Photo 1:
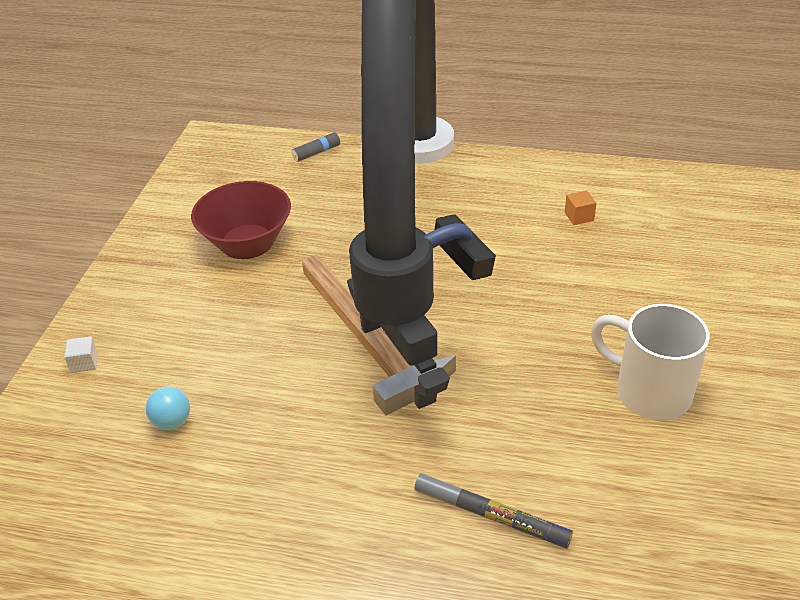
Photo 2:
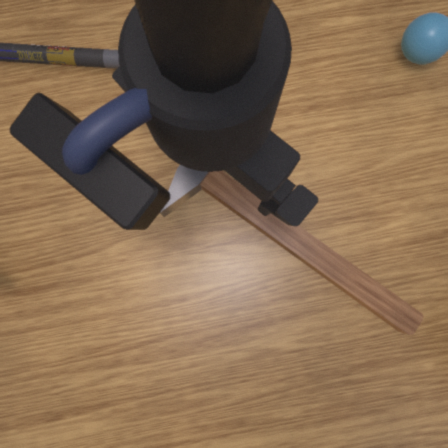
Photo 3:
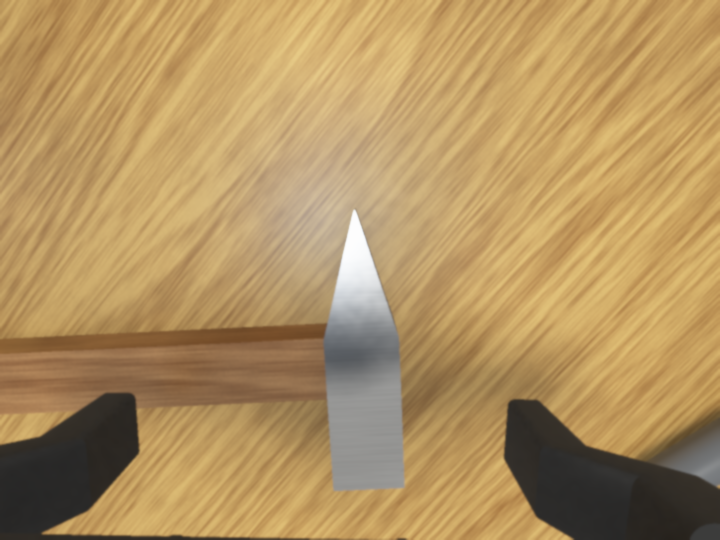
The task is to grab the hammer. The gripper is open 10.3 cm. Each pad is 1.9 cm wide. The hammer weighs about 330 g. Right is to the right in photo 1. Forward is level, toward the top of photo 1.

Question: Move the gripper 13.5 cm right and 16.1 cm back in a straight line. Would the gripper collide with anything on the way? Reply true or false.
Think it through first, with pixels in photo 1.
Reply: Path of the gripper's tip: (397, 363) to (559, 500)
Height above the table: 3.6 cm to 3.6 cm
Nothing is in the way.
Answer: false
